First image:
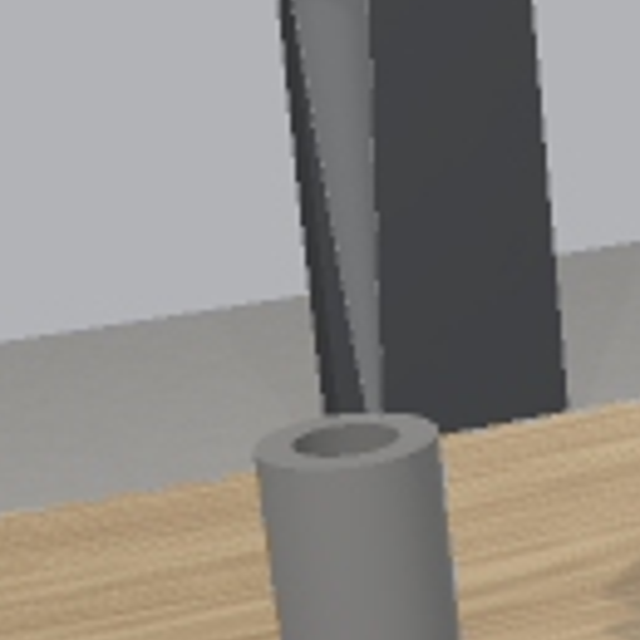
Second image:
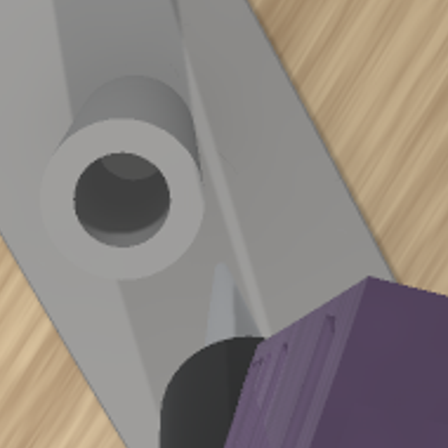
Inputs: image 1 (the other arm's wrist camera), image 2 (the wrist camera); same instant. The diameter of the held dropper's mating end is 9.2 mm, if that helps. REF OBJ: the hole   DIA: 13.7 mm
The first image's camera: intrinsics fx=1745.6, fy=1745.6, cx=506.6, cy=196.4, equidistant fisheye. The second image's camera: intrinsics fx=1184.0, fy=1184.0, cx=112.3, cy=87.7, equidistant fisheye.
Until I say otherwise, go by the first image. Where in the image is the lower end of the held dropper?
(375, 417)
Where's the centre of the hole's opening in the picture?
(345, 439)
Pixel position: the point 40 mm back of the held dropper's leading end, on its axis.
(337, 72)
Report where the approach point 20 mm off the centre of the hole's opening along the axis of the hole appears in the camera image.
(327, 284)
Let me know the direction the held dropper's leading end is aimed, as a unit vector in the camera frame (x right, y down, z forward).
[0.09, 0.98, 0.16]
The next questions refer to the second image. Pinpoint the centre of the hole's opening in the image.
(122, 200)
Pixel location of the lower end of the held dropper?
(221, 269)
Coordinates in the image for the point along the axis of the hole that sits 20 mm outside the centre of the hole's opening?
(115, 232)
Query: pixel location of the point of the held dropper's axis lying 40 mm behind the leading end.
(237, 366)
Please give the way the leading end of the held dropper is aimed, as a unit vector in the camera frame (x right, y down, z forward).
[0.05, -0.10, 0.99]
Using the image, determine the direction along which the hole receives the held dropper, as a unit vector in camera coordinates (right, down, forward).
[0.05, -0.10, 0.99]
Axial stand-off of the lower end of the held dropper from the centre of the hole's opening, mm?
7.0 mm
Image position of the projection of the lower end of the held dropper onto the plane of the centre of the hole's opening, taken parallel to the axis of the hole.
(219, 256)
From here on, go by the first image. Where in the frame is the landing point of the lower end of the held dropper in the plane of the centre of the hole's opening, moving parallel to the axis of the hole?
(381, 474)
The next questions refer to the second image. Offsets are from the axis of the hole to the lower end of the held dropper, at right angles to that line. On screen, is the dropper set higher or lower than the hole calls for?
lower
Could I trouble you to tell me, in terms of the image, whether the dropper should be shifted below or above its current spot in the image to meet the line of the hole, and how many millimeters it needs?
Above, 8.1 mm
